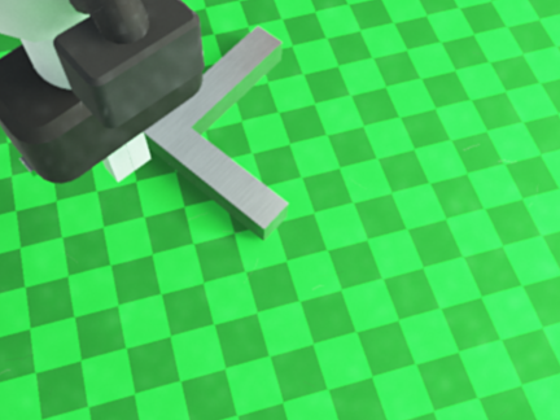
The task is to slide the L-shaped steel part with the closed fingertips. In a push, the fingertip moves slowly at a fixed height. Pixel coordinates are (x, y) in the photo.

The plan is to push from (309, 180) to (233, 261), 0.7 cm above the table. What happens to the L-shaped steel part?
It slides, and turns clockwise by about 25° (seen from above).
